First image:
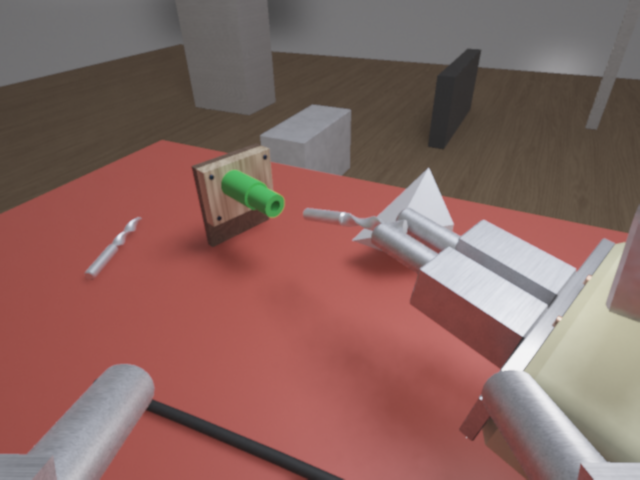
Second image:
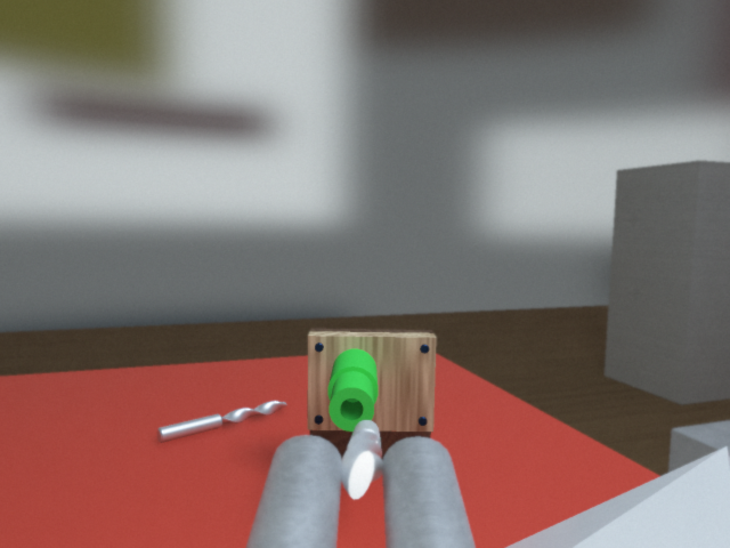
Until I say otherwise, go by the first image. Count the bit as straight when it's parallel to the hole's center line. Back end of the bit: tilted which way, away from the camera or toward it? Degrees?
Toward the camera, 13°
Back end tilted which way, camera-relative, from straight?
Toward the camera.
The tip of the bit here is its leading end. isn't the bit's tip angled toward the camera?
no
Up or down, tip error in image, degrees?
Down 12°
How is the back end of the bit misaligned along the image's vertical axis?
Tilted up
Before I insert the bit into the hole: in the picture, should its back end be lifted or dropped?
Dropped
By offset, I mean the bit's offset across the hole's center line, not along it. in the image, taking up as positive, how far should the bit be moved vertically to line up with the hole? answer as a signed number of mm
-5.3 mm
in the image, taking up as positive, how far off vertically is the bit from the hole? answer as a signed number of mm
+5.3 mm
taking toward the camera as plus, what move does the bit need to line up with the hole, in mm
+2.8 mm
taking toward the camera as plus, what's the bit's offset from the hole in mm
-2.8 mm
